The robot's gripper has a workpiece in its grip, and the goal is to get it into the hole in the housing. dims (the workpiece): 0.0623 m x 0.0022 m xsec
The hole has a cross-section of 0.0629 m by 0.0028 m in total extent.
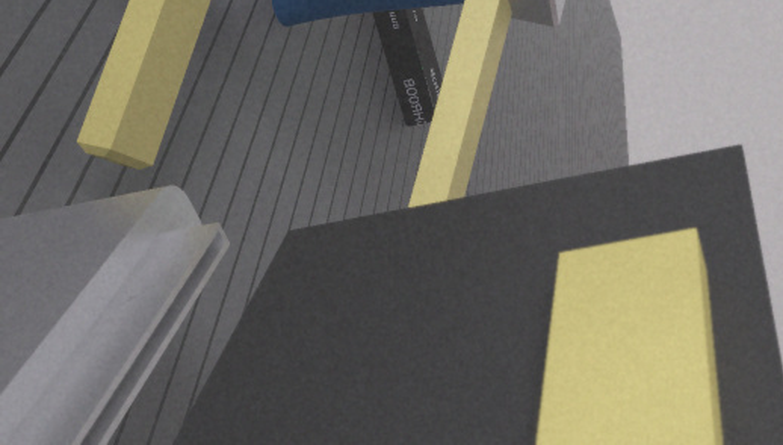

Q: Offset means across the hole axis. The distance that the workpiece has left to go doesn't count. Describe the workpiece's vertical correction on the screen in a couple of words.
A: Move it up
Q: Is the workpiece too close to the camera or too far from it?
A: Too close
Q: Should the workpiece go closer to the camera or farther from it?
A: Farther
